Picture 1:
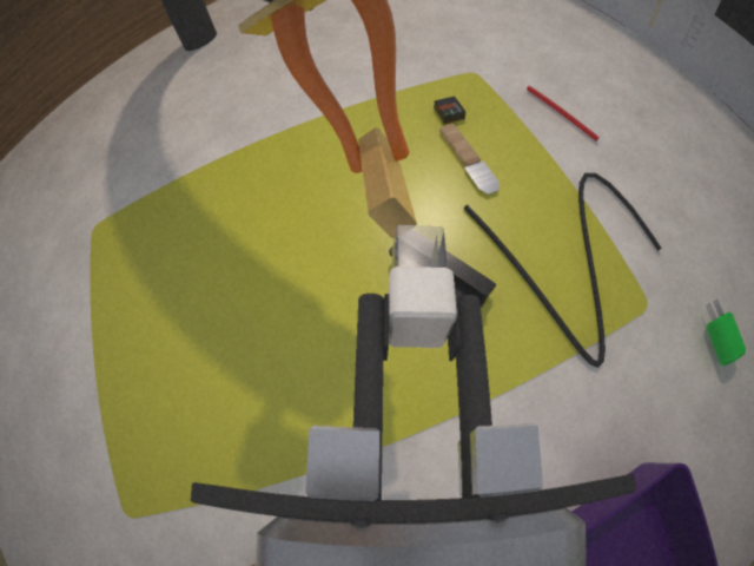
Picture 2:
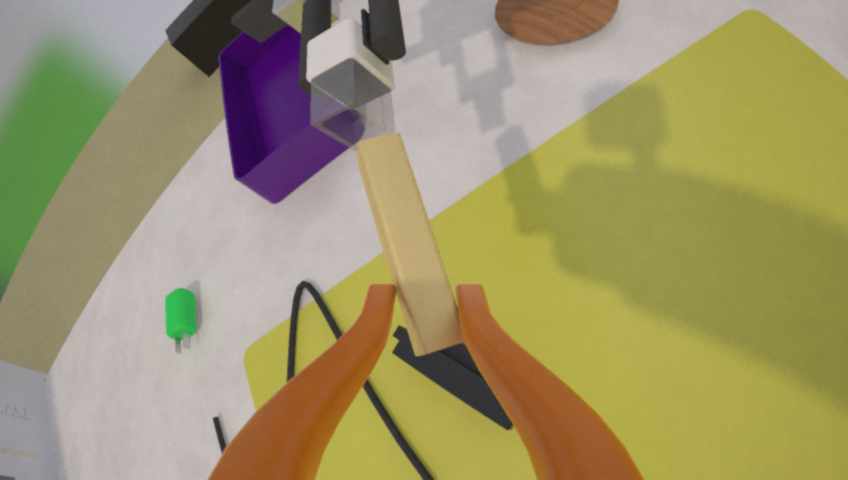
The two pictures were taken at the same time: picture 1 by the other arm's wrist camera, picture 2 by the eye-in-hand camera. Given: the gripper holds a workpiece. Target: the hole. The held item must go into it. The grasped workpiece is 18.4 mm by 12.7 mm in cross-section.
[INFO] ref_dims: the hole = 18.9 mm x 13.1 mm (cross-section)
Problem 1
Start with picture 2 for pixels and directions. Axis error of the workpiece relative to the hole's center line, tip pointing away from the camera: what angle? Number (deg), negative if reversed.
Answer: -3.4
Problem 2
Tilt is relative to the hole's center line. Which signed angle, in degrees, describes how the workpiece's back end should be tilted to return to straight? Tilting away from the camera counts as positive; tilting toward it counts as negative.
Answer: -3.4°
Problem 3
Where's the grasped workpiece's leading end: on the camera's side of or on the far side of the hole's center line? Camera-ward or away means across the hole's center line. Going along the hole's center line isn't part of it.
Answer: camera's side
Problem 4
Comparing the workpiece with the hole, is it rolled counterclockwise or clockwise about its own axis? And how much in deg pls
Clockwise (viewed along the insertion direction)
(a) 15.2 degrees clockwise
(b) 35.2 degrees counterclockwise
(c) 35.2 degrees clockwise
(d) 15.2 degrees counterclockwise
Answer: c
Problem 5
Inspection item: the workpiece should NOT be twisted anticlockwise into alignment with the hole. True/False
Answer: False
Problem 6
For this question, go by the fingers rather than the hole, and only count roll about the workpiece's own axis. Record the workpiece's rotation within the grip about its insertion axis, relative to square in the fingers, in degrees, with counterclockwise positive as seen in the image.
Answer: -6.6°
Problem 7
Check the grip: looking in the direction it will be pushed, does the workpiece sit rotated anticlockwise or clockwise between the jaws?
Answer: It sits rotated clockwise between the jaws.
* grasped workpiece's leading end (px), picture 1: [393, 218]
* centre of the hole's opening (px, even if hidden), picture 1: [416, 245]
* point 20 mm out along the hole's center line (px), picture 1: [414, 206]
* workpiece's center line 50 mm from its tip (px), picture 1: [379, 154]
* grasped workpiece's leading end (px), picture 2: [378, 151]
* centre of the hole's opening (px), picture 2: [354, 128]
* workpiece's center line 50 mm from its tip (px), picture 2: [429, 315]
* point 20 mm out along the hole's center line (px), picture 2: [357, 184]
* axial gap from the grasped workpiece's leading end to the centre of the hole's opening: 12.1 mm
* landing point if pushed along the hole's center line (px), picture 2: [375, 117]
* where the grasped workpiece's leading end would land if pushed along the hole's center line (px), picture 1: [393, 243]
